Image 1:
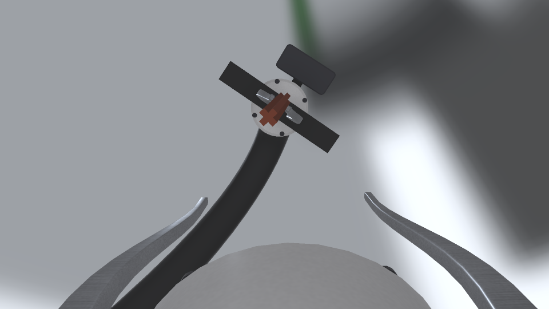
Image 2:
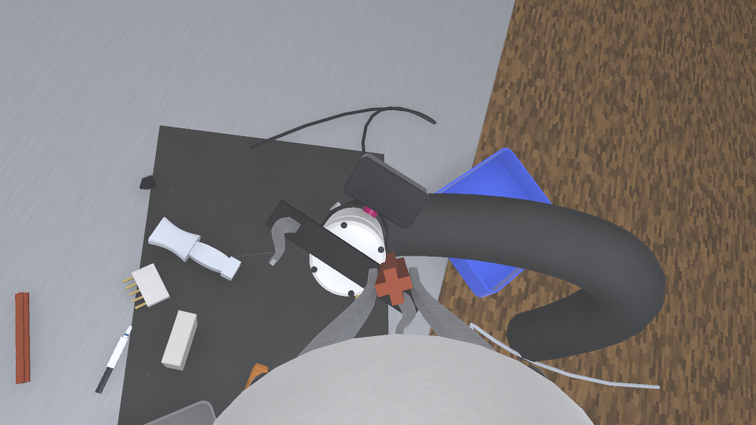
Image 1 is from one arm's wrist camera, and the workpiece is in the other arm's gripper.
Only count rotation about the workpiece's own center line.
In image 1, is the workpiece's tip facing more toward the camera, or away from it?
toward
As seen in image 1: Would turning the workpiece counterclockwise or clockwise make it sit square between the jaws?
counterclockwise
